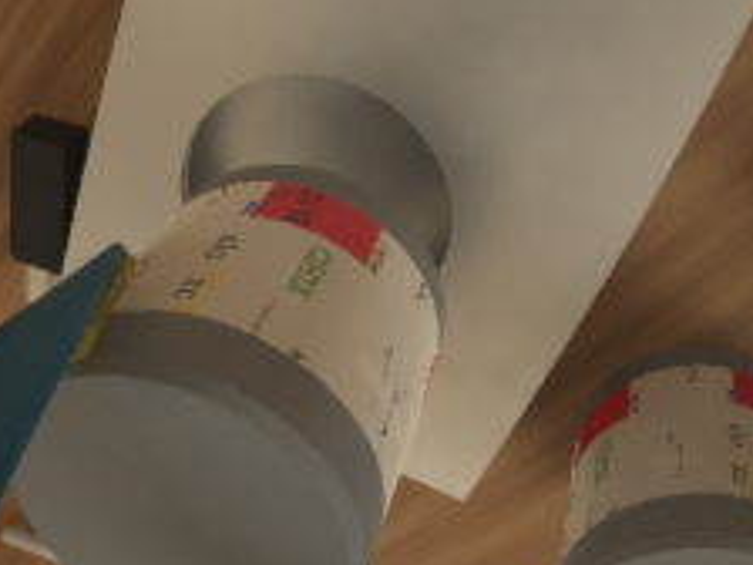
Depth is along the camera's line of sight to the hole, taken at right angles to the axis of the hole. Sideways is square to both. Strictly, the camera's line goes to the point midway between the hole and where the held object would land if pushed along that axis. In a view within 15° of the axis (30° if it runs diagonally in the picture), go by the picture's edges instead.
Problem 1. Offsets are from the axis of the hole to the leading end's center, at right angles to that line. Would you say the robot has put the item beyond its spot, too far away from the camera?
Yes
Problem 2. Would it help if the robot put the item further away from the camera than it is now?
No
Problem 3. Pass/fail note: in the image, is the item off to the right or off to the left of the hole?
Off to the right
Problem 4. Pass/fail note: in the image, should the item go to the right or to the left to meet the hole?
To the left
